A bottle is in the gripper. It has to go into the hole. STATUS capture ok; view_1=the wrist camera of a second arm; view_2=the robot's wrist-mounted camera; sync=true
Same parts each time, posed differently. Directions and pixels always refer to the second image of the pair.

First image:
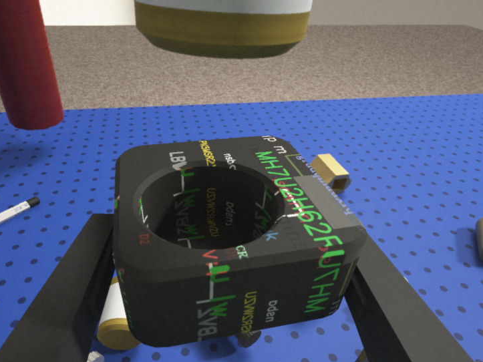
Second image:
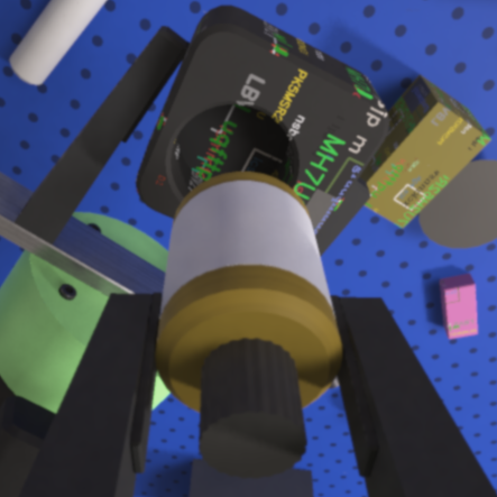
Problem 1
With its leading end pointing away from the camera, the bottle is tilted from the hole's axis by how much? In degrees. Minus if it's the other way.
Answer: 0

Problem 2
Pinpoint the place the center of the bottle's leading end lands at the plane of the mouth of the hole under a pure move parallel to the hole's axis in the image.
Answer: (241, 164)

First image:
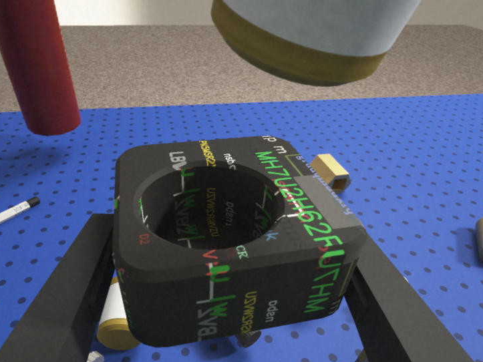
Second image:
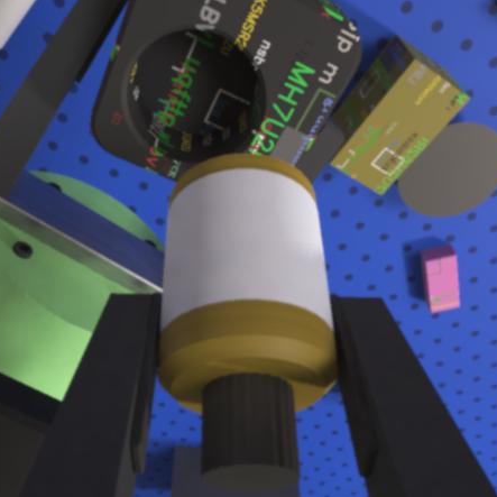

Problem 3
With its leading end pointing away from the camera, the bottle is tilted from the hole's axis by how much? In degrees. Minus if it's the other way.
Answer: -18

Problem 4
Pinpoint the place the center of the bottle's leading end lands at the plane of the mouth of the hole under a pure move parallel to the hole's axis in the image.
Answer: (237, 136)

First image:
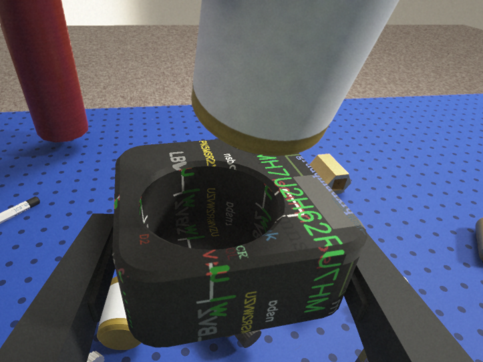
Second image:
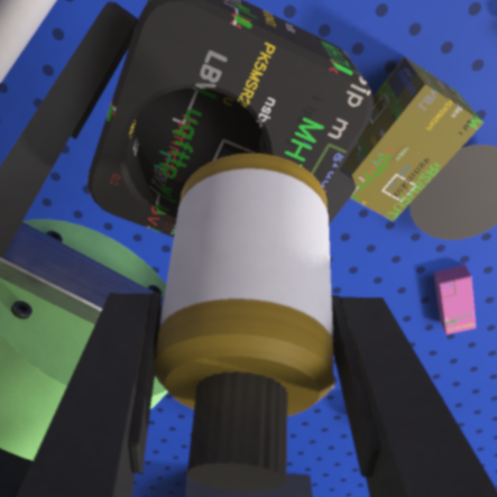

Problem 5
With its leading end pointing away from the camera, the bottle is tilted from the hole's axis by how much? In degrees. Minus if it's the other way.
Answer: -18

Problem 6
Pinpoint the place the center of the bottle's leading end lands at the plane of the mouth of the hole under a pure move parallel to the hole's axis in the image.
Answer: (249, 163)

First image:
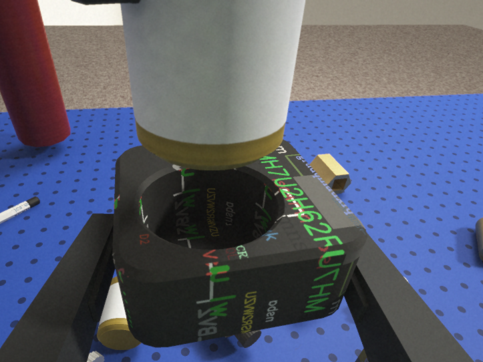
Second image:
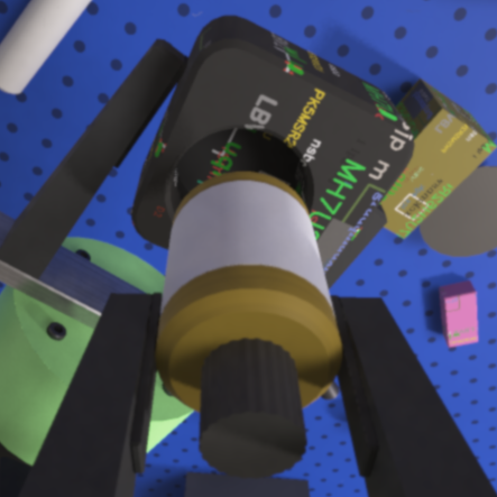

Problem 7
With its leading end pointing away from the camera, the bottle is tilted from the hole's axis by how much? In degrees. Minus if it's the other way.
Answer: 0

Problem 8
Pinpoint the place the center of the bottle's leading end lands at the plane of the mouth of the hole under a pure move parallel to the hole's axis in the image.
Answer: (239, 197)

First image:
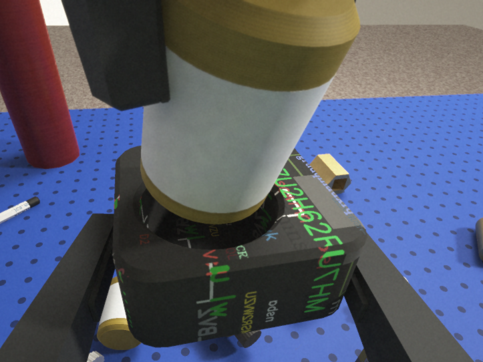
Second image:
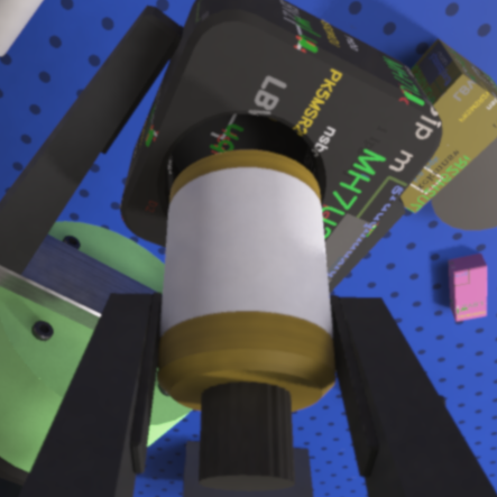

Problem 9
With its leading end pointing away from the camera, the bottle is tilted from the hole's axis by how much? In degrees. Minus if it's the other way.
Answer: -19

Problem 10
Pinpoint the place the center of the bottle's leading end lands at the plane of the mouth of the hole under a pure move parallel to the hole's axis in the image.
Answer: (243, 180)
